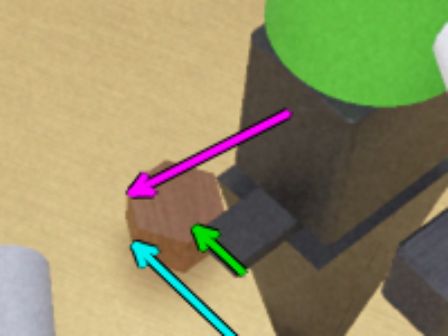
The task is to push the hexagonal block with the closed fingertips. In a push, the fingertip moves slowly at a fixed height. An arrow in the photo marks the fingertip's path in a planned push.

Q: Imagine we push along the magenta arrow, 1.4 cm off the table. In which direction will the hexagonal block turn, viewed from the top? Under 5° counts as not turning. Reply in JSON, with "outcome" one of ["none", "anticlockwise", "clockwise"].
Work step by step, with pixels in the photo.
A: The push goes from [287, 113] to [132, 192].
In the photo, it goes mostly left.
The center of mass is at [175, 216]. Projected to the push's height, it's at [175, 208].
The push's line passes above the center of mass.
Pushing left, above the center of mass, turns it counterclockwise.
Answer: {"outcome": "anticlockwise"}
